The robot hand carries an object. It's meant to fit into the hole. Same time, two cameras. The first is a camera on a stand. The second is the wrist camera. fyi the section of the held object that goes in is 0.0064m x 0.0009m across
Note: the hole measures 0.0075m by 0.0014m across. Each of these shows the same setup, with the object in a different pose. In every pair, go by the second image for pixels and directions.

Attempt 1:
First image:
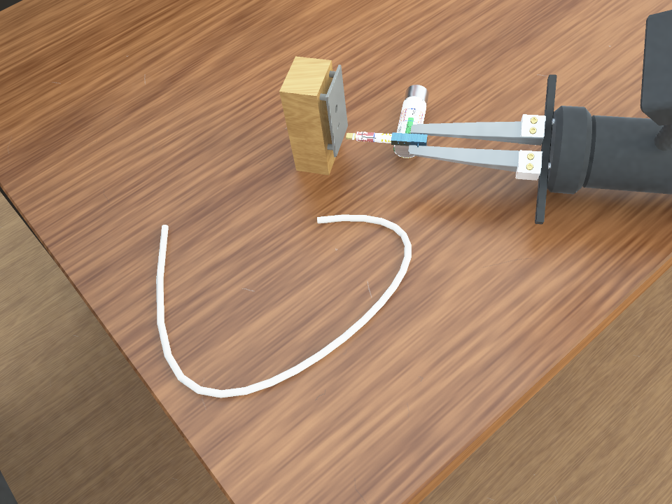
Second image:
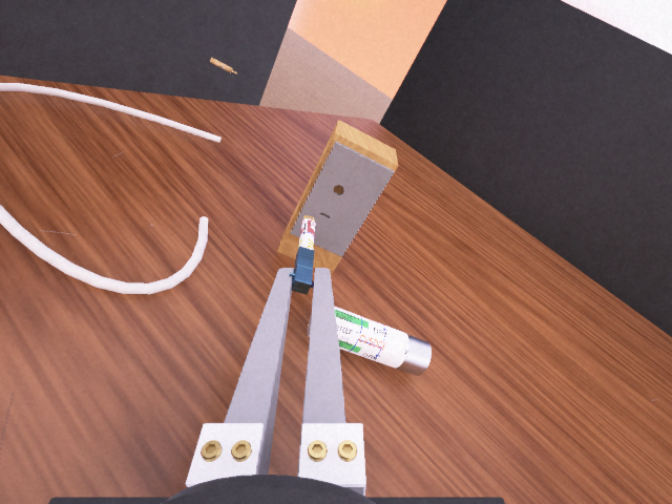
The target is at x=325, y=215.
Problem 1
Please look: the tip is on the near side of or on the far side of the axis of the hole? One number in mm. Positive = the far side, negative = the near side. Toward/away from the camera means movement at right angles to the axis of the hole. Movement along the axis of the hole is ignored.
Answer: -1.3

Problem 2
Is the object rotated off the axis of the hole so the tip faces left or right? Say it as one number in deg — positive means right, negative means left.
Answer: -5

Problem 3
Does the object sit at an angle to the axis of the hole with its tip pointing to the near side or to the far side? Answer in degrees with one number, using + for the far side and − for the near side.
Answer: -1

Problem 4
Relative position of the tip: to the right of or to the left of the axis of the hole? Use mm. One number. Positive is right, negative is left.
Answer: -8.9
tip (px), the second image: x=309, y=216
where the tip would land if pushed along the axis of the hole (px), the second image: x=311, y=209

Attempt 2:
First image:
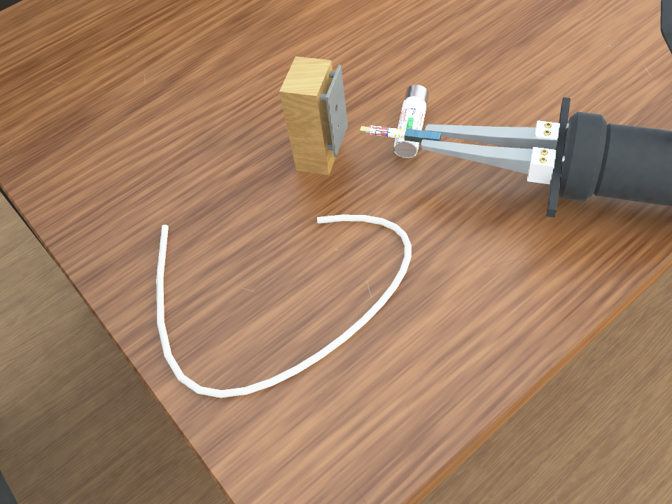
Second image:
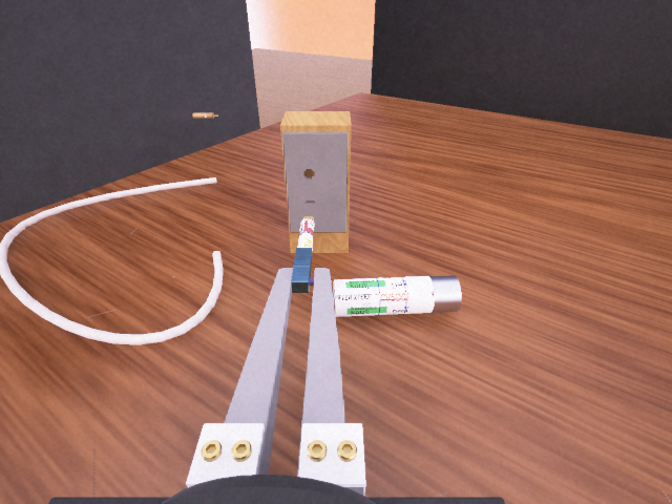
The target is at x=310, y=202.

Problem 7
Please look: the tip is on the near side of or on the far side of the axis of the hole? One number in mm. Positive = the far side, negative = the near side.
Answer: 0.0

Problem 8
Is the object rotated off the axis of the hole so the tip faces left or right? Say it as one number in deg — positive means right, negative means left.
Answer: 0

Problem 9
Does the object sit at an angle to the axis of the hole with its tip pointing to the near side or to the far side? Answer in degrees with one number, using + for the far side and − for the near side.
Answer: 0

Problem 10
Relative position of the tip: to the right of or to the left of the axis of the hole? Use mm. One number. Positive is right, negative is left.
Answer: 0.0
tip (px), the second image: x=308, y=216
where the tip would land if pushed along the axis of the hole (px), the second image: x=310, y=202
